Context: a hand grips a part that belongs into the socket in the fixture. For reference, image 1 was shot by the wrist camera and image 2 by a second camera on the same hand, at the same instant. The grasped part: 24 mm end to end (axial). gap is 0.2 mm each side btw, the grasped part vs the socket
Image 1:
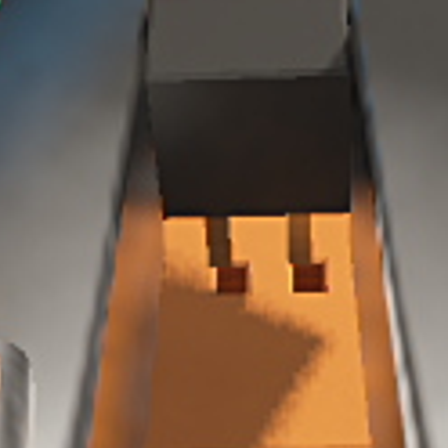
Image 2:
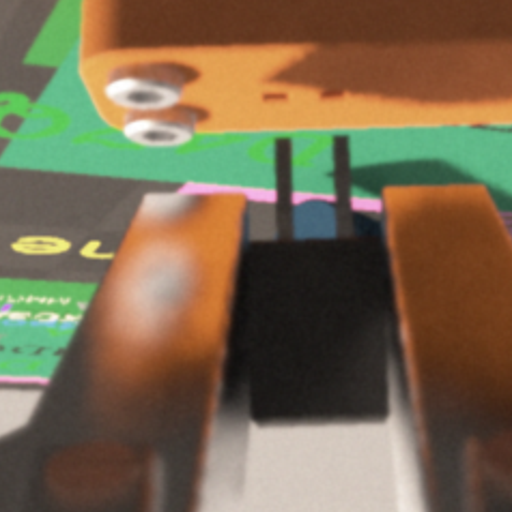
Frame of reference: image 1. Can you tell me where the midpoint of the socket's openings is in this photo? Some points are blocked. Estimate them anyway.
(269, 277)
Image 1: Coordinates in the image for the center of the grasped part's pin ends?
(260, 256)
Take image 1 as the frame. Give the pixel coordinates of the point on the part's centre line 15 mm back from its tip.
(252, 122)
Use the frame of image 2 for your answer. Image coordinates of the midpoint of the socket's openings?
(305, 97)
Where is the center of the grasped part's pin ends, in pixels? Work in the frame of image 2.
(311, 138)
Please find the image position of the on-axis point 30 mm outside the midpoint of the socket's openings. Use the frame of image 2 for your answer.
(313, 446)
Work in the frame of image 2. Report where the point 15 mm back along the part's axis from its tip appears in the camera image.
(317, 310)
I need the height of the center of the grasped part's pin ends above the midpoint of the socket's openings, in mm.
4
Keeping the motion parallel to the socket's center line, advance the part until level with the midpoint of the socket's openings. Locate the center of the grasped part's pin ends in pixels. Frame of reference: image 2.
(310, 94)
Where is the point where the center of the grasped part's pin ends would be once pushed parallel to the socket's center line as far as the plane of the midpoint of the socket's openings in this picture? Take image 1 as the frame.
(261, 285)
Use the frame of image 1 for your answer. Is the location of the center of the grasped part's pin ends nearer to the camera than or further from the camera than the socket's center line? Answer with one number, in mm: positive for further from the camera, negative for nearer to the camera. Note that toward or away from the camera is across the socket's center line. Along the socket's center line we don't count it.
-1
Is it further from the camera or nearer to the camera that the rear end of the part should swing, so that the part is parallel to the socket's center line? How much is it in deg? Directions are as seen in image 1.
3 degrees nearer
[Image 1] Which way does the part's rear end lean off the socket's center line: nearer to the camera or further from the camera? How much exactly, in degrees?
3 degrees further
